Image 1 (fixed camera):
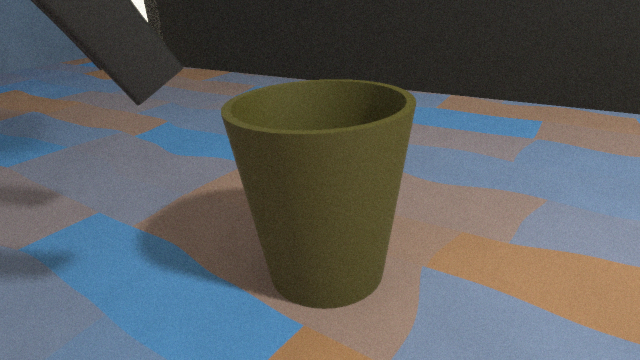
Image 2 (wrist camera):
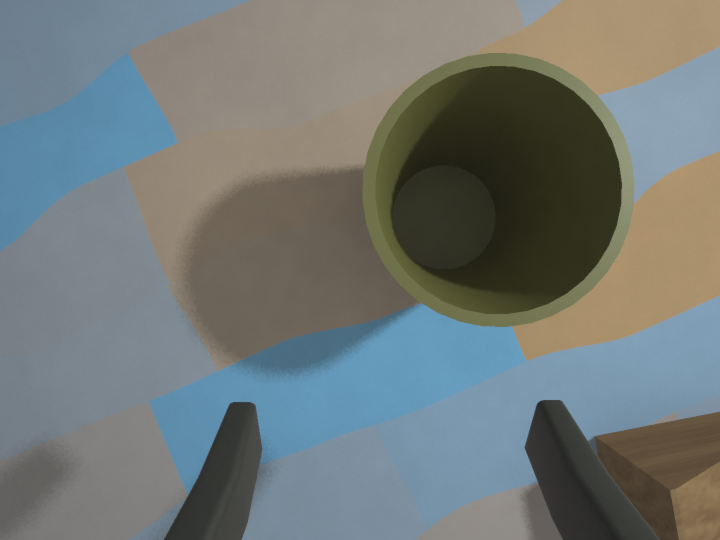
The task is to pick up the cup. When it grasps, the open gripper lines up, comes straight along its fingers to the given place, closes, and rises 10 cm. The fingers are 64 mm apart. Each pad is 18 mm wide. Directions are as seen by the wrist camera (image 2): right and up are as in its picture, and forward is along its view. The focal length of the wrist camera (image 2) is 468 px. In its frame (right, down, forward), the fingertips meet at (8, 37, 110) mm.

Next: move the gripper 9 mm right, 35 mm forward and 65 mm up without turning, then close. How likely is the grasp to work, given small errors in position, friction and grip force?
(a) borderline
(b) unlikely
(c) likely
c

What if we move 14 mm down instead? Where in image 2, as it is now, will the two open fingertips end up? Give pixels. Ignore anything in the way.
(261, 489) and (532, 487)

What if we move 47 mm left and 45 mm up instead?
(57, 237) and (330, 237)

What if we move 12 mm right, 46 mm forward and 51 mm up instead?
(325, 229) and (516, 229)

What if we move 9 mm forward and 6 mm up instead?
(267, 391) and (517, 389)

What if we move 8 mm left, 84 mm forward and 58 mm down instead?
(284, 499) and (438, 497)
